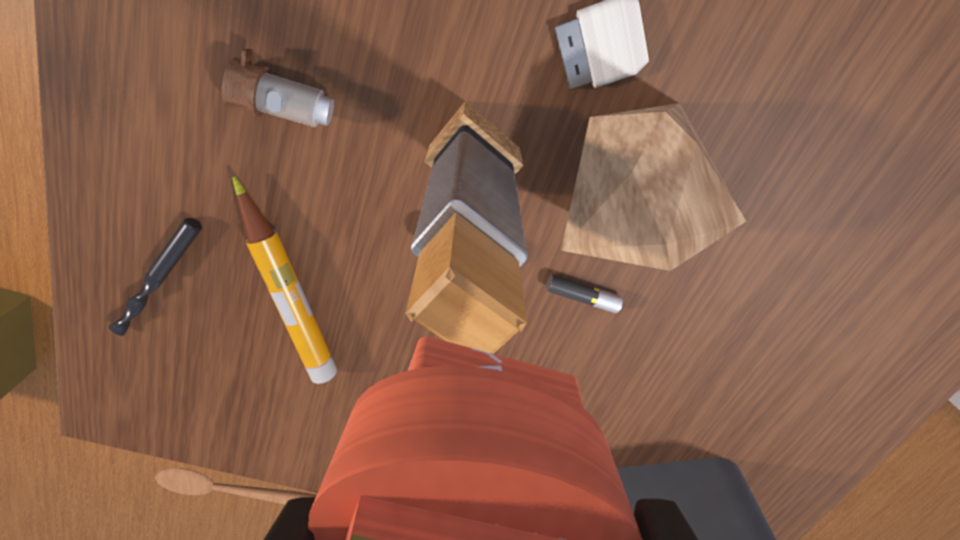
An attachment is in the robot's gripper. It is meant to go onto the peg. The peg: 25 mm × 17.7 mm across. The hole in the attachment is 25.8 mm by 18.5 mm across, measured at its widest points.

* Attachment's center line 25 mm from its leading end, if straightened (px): x=481, y=512
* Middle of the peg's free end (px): x=466, y=322
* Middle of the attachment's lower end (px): x=481, y=401
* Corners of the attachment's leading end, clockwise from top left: x=420, y=333, x=580, y=376, x=533, y=460, x=389, y=425
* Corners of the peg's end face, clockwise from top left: x=449, y=272, x=526, y=327, x=481, y=368, x=405, y=318
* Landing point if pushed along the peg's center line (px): x=481, y=324
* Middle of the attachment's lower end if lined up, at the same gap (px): x=462, y=400
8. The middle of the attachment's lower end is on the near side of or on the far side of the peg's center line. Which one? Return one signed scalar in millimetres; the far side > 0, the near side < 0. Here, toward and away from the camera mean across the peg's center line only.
0
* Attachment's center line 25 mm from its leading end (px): x=481, y=512
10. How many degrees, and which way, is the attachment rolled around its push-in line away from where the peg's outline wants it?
22° counterclockwise.
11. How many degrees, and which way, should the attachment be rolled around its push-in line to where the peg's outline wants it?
22° clockwise.
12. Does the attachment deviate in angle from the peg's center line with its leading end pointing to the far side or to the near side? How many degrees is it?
0°
